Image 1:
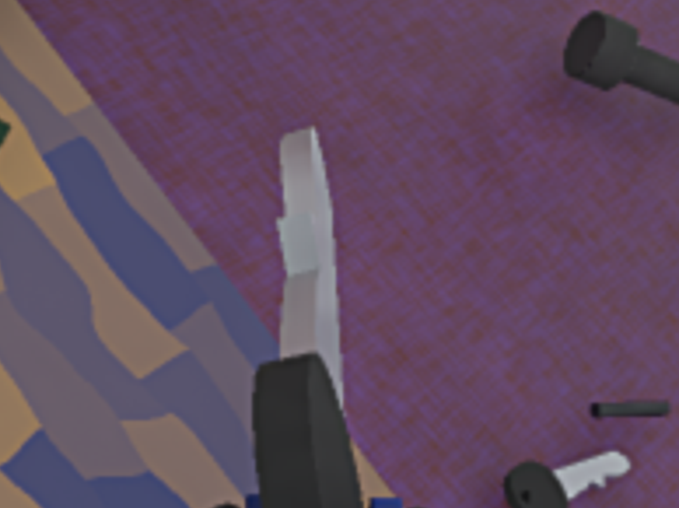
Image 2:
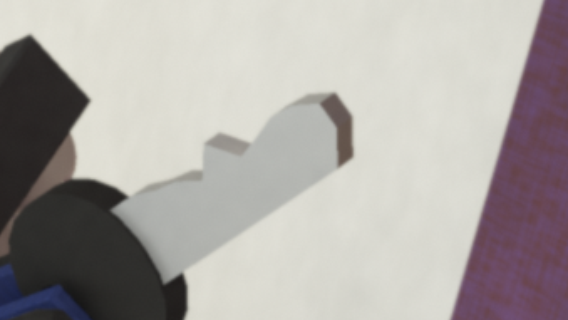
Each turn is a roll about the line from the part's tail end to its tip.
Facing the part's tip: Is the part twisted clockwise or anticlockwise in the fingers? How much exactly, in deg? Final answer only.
clockwise, 18°

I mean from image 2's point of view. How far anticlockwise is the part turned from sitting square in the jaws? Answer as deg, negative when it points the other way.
-18

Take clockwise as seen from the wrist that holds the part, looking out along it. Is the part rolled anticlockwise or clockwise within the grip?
anticlockwise

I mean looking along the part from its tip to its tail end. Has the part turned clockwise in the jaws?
yes
